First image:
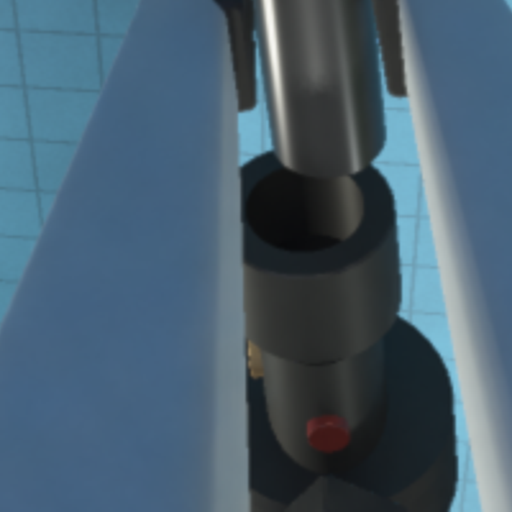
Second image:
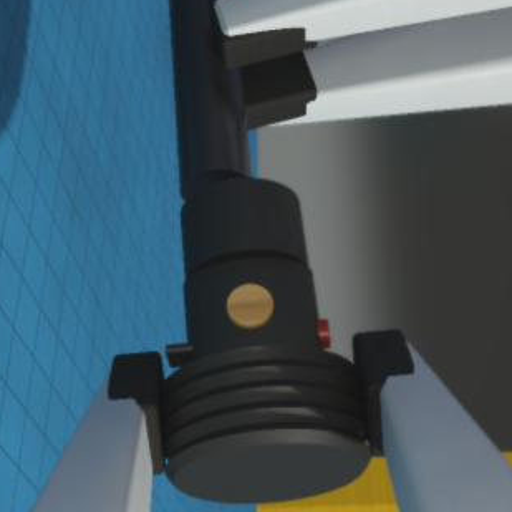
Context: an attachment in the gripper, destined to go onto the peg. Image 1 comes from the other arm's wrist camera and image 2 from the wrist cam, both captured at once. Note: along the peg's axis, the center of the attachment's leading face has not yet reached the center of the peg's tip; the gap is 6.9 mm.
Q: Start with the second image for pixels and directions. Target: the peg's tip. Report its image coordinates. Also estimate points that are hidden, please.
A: [216, 189]
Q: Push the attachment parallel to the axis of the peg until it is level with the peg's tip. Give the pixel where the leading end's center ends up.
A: [236, 176]
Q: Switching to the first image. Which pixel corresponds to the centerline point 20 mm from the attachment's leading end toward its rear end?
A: [318, 327]
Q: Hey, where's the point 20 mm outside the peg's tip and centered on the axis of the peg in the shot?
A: [342, 258]
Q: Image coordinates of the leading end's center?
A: [304, 206]
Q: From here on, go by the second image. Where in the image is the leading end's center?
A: [239, 210]
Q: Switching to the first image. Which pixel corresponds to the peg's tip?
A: [328, 135]
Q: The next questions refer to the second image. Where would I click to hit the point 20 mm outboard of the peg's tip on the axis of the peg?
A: [224, 290]
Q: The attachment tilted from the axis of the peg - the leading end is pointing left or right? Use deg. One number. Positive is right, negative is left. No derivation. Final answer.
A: -1
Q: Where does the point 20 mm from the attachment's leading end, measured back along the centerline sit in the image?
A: [251, 315]
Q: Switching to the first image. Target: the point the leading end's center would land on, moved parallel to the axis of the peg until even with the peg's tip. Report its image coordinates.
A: [298, 162]
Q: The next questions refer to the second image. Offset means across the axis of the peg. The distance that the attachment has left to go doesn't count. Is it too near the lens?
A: Yes
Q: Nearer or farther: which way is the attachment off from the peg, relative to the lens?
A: Nearer
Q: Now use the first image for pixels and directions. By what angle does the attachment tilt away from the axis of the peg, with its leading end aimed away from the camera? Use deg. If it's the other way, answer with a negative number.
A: 1
